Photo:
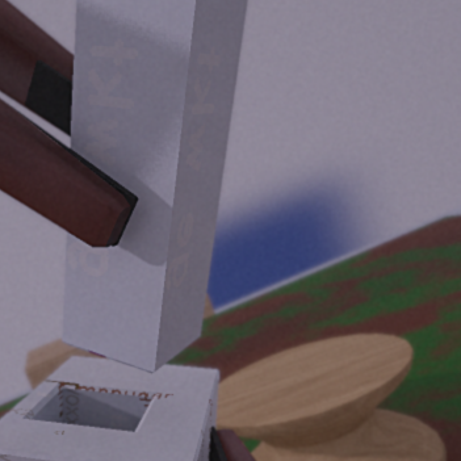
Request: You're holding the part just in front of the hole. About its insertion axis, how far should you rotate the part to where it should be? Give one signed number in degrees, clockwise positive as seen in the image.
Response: -17°

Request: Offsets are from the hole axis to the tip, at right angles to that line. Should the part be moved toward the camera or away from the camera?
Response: away from the camera

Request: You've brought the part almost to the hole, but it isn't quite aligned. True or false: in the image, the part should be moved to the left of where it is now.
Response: True

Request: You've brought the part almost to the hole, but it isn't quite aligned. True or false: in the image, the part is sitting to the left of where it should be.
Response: False

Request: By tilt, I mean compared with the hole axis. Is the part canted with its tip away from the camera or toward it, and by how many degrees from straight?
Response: Tip away from the camera, 10°

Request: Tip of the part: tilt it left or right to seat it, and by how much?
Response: Right by 3°

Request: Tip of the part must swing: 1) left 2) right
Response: 2
